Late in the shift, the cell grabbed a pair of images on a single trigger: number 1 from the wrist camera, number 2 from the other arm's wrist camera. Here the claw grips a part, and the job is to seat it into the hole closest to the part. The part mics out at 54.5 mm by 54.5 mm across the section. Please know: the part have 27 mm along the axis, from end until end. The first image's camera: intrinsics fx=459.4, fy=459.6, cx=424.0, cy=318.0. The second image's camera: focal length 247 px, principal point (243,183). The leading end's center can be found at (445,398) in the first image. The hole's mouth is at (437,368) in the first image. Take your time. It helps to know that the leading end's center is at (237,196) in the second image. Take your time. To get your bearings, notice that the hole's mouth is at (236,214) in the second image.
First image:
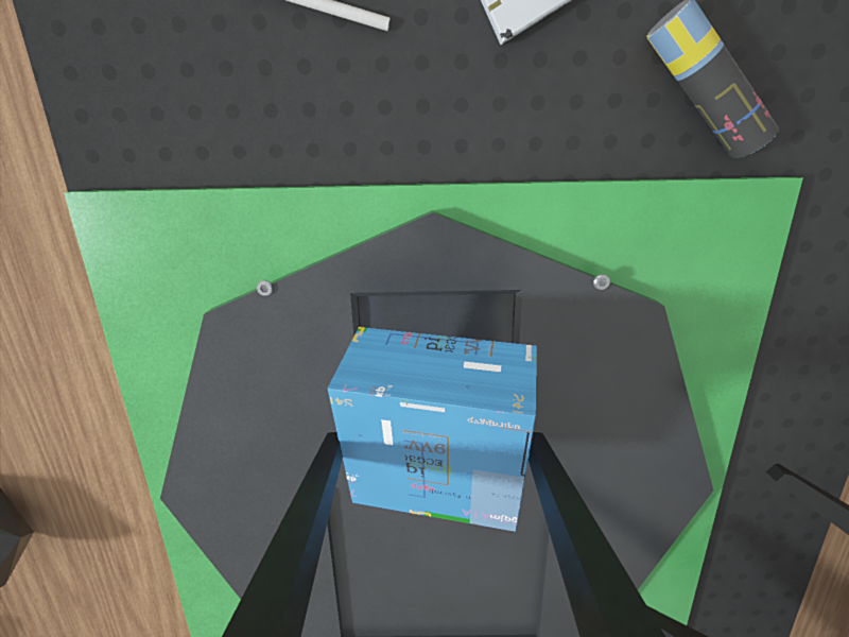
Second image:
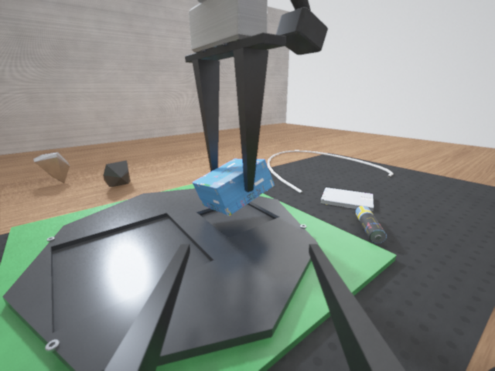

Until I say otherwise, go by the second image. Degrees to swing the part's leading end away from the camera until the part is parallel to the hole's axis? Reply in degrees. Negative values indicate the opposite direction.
1

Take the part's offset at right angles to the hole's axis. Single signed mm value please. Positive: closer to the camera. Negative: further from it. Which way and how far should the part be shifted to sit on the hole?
-2.0

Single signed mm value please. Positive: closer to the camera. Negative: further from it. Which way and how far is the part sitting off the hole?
2.0

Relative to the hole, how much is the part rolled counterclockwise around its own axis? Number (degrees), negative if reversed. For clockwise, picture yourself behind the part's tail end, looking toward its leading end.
-1

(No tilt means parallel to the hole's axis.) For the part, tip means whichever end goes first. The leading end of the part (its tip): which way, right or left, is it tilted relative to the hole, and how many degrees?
Right, 20°

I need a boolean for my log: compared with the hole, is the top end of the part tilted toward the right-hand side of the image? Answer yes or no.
no

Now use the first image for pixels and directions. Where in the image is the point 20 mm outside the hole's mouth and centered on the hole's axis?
(438,395)

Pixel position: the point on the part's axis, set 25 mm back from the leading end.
(431,459)

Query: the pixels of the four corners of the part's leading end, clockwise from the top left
(359,326), (536,345), (519,459), (375,438)

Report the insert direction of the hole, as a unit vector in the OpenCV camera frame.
[0.00, -0.35, 0.94]

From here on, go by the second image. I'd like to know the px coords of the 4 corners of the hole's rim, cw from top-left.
(198,212), (242,198), (277,216), (229,236)

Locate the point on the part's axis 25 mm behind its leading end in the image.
(227,173)

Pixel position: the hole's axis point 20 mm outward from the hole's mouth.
(236,196)

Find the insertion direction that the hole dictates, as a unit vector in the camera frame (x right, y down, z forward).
[0.01, 0.94, 0.35]

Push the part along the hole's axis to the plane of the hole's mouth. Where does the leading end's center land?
(237,215)

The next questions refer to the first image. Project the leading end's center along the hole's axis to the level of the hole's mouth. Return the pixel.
(442,369)

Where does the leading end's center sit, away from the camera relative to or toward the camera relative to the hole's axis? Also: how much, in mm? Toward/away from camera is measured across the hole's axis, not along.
away, 0.5 mm

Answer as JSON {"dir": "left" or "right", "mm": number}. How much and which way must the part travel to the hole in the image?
{"dir": "left", "mm": 2.1}

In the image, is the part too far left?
No
